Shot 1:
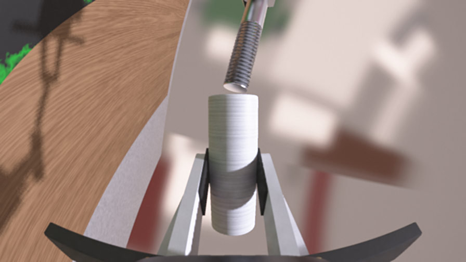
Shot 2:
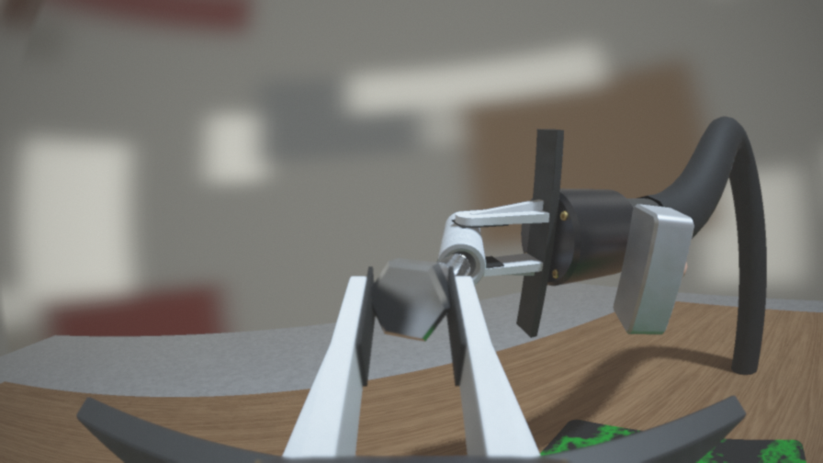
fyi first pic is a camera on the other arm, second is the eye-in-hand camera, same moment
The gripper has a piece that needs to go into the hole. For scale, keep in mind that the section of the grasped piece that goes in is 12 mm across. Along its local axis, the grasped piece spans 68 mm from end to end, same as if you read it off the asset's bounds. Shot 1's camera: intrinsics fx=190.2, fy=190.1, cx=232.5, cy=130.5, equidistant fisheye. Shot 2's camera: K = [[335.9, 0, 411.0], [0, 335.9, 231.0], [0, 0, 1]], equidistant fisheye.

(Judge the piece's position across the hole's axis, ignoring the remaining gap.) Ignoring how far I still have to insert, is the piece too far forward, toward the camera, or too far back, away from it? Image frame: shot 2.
It's too far forward.
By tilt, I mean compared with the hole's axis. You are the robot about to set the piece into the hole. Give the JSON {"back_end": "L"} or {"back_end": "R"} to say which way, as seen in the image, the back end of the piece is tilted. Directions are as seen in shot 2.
{"back_end": "L"}
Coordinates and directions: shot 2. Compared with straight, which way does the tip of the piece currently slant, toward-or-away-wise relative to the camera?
Away from the camera
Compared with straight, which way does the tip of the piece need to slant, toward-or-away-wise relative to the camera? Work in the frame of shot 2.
Toward the camera
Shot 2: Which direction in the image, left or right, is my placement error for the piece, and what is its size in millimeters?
Left, 1.8 mm
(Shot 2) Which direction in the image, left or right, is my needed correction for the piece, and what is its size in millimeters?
Right, 1.8 mm
